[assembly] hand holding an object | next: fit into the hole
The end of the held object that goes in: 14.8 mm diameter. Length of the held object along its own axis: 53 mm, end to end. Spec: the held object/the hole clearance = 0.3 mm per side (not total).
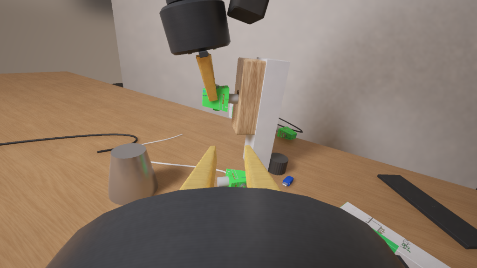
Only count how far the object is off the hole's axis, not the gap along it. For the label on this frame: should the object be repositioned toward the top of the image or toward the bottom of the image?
Top

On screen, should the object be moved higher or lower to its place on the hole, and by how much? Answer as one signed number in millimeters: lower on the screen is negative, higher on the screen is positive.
+6.8 mm

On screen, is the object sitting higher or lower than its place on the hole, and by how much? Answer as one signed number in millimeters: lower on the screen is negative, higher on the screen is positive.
-6.8 mm
